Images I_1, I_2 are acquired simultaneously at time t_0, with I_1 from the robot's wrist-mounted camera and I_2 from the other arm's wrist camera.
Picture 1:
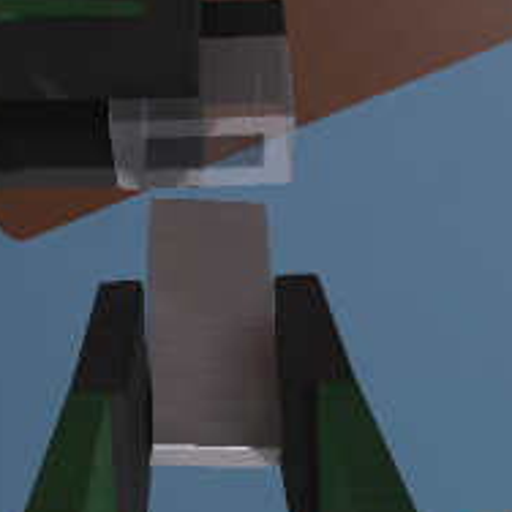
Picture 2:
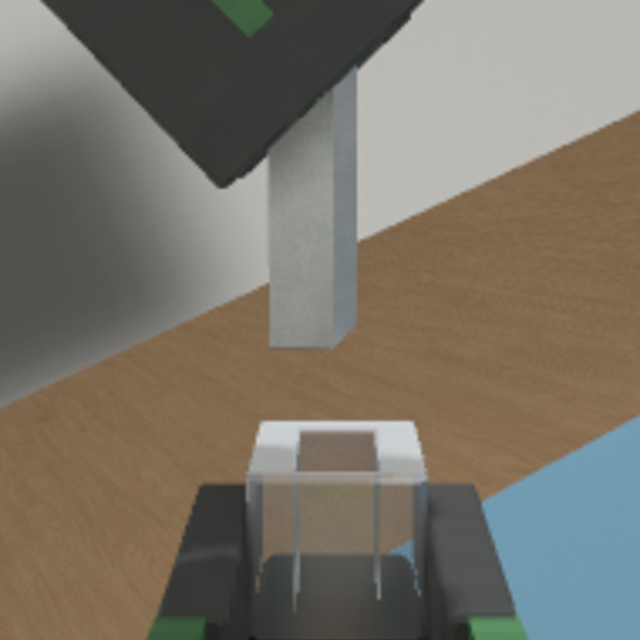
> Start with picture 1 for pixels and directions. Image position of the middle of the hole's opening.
(203, 154)

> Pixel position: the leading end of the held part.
(205, 211)

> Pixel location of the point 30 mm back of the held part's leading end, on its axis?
(213, 412)

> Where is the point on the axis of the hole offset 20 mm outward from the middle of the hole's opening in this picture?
(208, 270)

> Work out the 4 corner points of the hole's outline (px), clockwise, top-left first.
(141, 139), (264, 135), (263, 167), (145, 172)

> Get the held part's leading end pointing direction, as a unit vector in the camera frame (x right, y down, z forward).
[-0.03, -0.80, 0.59]

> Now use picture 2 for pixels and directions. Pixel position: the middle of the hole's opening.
(337, 449)

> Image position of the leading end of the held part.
(315, 336)

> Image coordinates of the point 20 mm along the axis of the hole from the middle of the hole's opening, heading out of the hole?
(337, 255)

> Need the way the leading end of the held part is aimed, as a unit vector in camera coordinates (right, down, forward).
[0.00, 0.99, 0.16]

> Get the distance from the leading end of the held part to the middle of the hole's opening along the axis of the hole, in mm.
11.7 mm

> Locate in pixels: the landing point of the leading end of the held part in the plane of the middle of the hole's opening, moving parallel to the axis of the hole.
(315, 449)

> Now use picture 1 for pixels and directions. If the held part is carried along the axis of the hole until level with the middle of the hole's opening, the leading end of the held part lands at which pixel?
(203, 145)

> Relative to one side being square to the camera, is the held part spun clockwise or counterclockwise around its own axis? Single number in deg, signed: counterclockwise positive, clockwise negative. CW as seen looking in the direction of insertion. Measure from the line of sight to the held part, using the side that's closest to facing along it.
-8

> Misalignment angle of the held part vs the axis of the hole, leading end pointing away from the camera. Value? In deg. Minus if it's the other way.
0

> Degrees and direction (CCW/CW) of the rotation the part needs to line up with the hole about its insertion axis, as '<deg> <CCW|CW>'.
8 CCW

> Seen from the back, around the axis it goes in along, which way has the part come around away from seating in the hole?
Clockwise

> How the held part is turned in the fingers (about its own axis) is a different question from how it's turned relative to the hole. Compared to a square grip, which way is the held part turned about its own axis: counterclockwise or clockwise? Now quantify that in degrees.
clockwise, 8°

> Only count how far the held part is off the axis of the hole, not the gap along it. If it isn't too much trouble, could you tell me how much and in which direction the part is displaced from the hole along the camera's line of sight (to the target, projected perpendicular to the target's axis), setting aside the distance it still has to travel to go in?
2.2 mm toward the camera

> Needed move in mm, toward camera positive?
-2.2 mm
